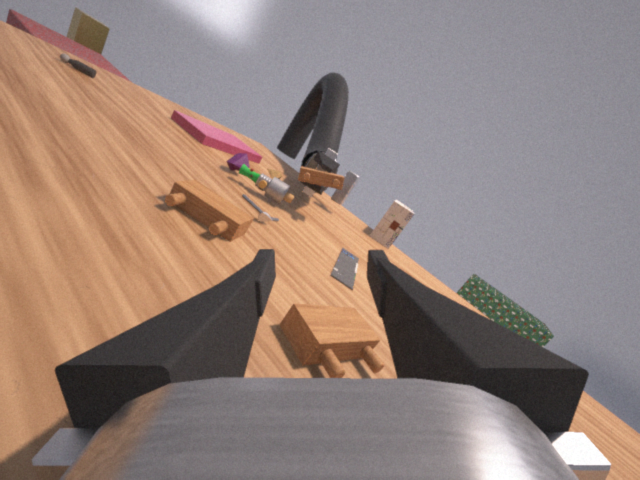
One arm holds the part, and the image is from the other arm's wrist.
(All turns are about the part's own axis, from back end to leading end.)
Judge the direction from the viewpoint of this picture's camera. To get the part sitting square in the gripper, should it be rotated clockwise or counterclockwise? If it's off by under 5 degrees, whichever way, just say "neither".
Clockwise

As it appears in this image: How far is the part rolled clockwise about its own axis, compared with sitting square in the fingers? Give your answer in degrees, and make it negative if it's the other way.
-19.5

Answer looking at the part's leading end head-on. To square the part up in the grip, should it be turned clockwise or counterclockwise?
Clockwise

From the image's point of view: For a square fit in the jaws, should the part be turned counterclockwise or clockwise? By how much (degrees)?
Clockwise, 19.5 degrees
